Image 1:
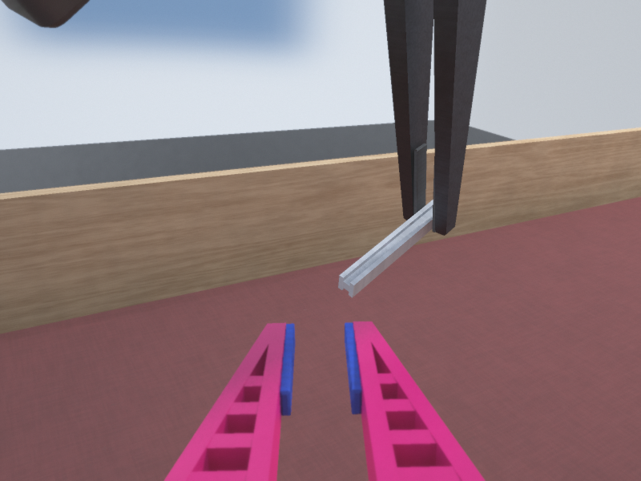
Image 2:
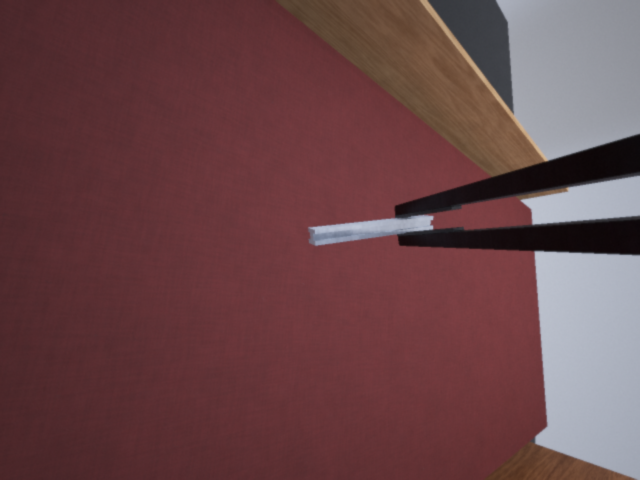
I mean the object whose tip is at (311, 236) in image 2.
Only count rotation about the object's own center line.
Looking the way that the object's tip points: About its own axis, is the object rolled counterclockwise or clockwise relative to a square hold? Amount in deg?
11 degrees counterclockwise
